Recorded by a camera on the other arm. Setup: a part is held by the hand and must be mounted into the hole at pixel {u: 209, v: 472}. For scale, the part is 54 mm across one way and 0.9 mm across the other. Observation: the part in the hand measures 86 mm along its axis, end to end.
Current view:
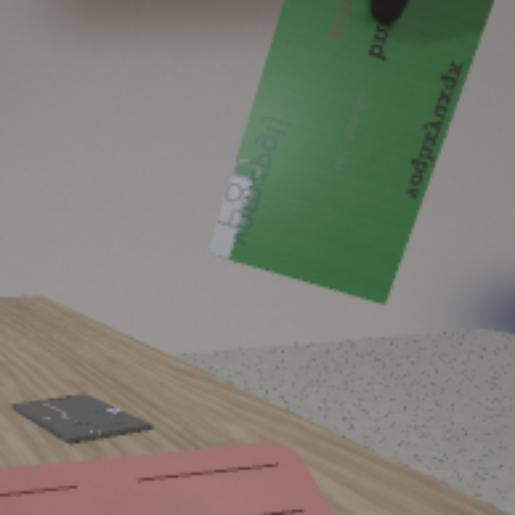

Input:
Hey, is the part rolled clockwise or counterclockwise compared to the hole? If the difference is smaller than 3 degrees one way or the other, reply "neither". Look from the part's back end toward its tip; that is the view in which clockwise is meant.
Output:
Clockwise

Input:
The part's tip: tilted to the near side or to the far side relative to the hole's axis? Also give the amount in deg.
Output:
Near side, 32 degrees

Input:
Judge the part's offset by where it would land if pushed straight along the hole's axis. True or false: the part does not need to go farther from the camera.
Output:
True

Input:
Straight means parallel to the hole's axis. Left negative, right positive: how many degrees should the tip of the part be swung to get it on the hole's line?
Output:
2°

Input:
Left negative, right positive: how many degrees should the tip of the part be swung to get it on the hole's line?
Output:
2°
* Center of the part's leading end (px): (296, 279)
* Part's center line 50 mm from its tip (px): (354, 102)
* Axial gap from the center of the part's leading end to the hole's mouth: 77.3 mm
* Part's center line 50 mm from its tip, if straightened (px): (348, 101)
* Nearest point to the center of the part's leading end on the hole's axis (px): (258, 283)
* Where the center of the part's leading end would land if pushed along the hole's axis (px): (240, 465)
